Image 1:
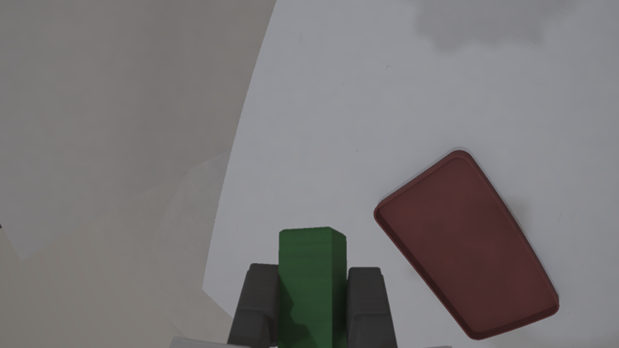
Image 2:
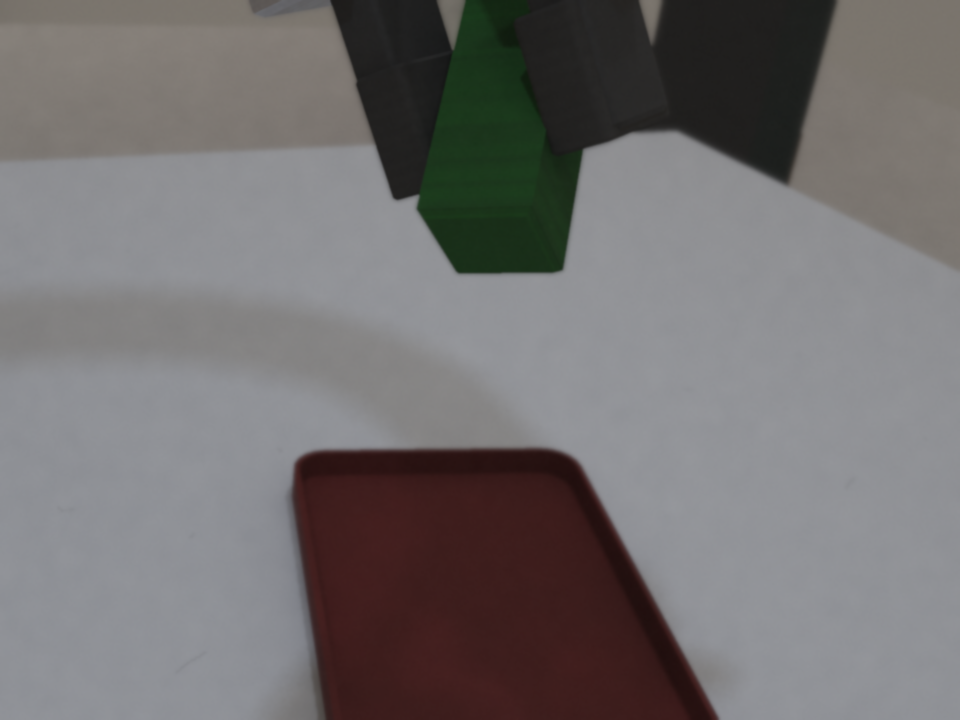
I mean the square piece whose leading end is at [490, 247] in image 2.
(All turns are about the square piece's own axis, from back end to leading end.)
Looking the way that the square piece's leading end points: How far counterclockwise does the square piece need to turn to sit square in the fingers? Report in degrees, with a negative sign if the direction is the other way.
-20
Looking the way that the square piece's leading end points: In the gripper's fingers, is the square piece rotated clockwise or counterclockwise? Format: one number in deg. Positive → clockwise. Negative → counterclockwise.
-20
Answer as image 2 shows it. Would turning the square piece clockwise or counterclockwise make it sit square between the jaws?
Counterclockwise
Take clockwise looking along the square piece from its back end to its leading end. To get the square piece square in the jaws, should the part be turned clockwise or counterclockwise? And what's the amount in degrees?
Clockwise, 20 deg
